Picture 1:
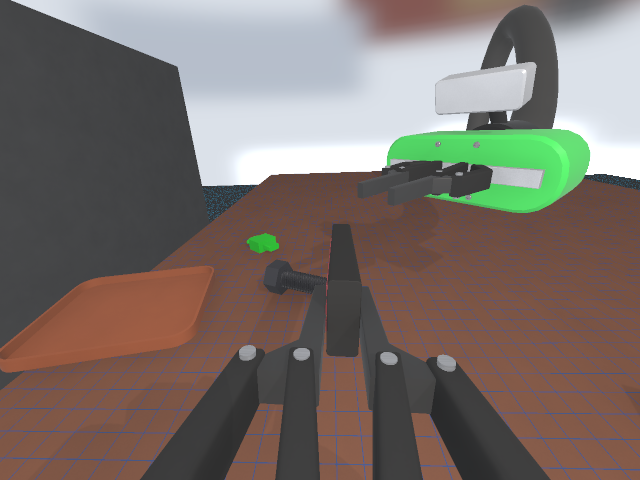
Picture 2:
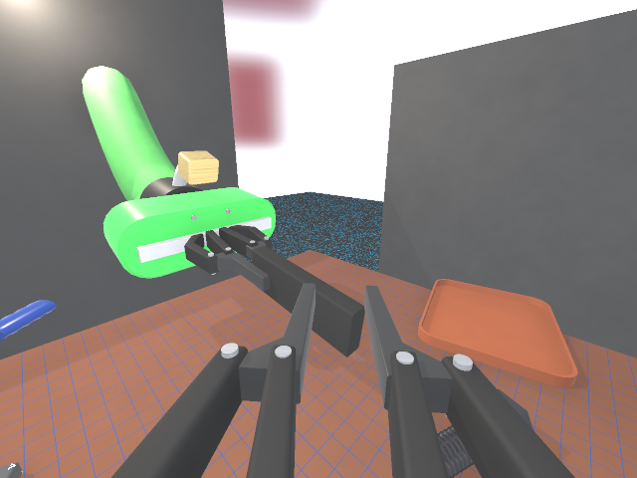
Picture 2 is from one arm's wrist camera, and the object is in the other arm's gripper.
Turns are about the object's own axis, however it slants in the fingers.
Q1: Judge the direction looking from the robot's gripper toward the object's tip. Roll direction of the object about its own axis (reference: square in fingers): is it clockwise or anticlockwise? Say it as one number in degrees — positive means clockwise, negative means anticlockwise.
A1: 0
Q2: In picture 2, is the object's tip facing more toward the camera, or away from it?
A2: Toward
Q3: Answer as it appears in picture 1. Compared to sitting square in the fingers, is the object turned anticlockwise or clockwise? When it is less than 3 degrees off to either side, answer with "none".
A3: none
